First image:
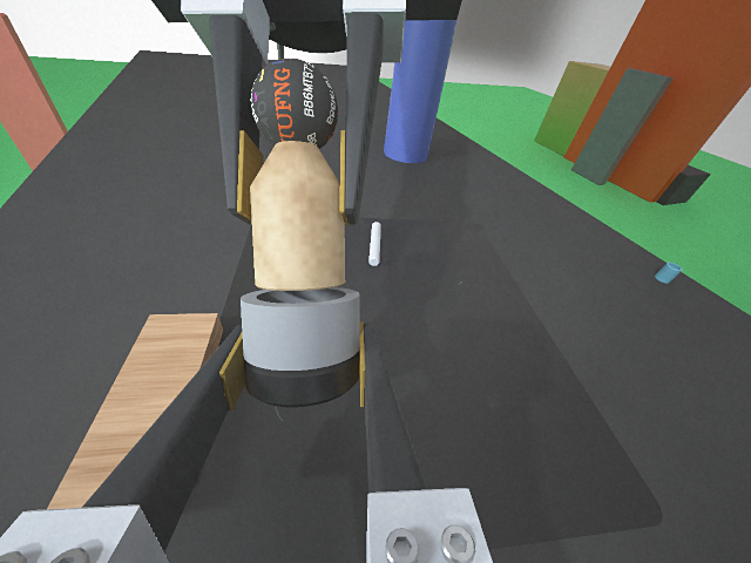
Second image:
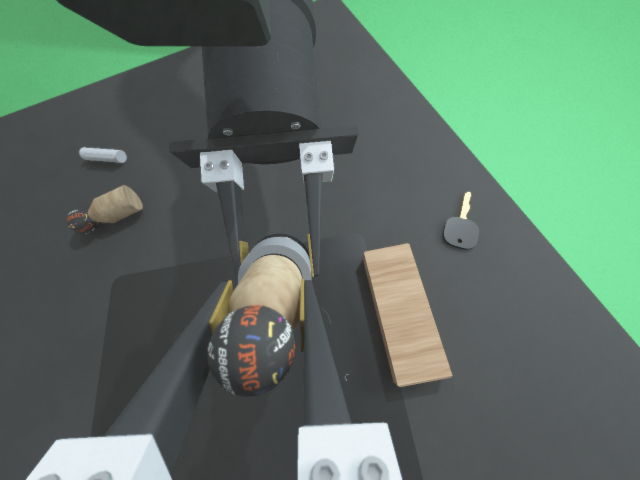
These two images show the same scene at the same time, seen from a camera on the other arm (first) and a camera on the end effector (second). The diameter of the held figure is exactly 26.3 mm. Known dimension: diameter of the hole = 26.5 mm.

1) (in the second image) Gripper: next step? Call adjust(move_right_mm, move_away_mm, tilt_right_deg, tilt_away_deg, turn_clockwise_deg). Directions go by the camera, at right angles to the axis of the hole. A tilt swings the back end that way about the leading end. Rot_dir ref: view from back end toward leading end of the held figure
adjust(0.1, 0.5, 0, 0, 0)
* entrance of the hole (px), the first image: (302, 294)
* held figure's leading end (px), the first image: (301, 283)
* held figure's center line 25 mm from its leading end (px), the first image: (298, 199)
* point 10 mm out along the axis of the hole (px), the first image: (301, 262)
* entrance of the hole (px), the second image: (274, 280)
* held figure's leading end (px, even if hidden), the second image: (274, 281)
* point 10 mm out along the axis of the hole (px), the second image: (272, 288)
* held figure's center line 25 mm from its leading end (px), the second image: (266, 307)
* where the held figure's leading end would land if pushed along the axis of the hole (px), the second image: (274, 279)
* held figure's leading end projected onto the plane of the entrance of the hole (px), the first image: (302, 294)
